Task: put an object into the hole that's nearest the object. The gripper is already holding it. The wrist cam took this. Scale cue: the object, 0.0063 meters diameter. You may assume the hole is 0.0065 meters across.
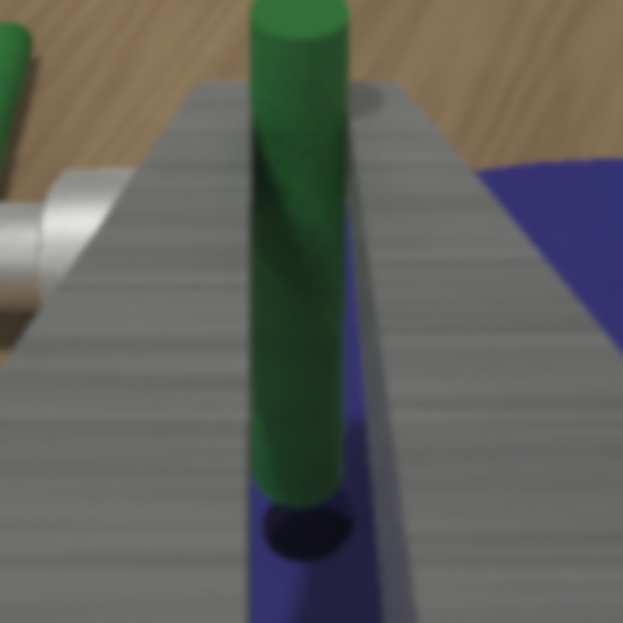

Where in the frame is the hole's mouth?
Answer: [308, 521]
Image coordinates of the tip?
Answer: [297, 467]
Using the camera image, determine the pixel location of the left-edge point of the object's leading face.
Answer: [251, 473]
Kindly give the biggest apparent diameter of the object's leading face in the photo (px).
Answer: 92
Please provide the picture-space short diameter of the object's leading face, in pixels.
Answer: 75
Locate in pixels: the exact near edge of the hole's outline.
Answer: [316, 560]
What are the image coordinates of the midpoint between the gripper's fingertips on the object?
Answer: [296, 107]
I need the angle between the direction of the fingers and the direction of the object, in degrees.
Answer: 84.8
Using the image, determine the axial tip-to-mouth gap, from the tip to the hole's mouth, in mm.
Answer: 4.6
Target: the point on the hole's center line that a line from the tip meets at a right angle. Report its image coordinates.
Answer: [297, 467]
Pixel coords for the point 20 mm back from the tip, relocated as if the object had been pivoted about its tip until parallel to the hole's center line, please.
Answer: [244, 220]
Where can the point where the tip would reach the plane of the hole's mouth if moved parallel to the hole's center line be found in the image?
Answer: [308, 521]
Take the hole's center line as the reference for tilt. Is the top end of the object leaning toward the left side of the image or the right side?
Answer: Right side
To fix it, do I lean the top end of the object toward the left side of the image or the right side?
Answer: Left side
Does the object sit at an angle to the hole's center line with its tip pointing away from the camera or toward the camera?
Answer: away
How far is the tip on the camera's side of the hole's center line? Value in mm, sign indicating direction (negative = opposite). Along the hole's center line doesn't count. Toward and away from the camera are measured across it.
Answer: 0.0
